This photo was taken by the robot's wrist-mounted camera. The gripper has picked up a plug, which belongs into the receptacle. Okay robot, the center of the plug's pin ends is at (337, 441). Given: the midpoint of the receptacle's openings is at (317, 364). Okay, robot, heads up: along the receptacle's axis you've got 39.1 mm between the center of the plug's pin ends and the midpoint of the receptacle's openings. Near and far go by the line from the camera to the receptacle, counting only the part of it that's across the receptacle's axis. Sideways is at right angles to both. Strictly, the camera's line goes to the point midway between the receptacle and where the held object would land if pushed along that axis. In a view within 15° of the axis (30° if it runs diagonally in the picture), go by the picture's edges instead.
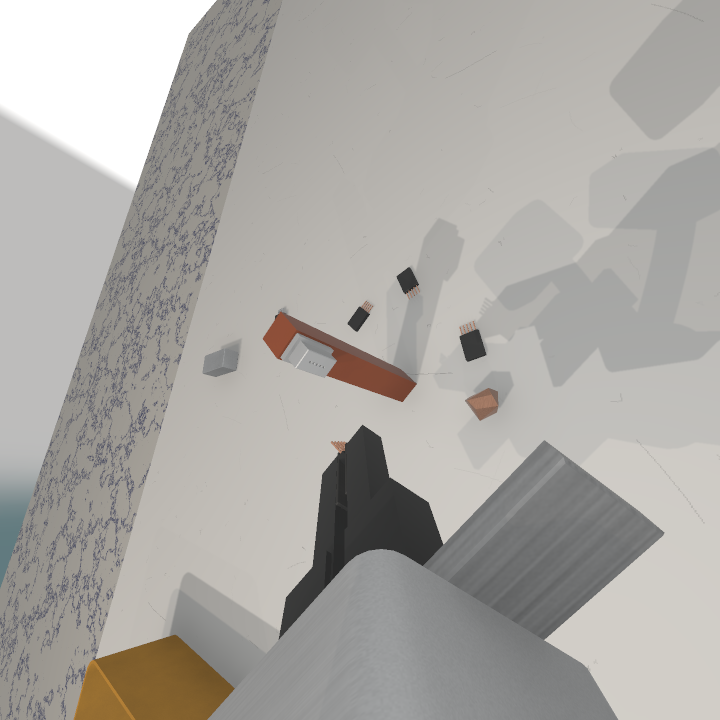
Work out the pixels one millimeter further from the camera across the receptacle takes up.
1.3

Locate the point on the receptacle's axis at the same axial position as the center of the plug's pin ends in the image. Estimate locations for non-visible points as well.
(358, 413)

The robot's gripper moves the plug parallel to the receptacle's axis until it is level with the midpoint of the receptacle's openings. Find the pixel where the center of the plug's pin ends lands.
(300, 389)

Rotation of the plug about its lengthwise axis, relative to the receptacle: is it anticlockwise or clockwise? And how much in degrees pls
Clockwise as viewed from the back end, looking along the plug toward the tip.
Clockwise, 1 degree

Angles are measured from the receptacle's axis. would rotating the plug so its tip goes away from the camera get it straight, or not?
yes

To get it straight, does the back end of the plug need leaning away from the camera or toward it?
Toward the camera

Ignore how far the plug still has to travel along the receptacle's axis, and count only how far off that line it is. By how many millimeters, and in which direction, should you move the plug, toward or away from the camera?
7.4 mm toward the camera

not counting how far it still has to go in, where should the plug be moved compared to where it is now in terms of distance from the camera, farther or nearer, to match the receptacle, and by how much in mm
nearer, 7.4 mm
